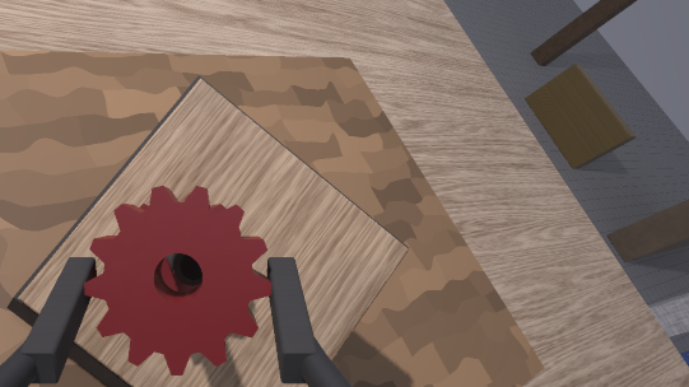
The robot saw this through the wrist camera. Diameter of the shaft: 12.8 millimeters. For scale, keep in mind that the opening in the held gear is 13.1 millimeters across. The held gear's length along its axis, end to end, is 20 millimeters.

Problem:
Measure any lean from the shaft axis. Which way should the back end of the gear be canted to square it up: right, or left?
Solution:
It should be canted right.

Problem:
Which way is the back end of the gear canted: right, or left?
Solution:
It's canted left.

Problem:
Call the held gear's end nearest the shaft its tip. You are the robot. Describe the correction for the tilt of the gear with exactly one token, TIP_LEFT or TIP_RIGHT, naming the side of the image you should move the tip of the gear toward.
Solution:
TIP_LEFT

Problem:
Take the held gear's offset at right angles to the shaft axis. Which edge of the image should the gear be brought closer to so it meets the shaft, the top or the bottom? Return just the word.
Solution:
top

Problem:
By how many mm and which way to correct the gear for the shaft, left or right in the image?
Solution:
3.9 mm right

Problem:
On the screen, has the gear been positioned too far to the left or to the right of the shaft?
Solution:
It has been positioned too far to the left.
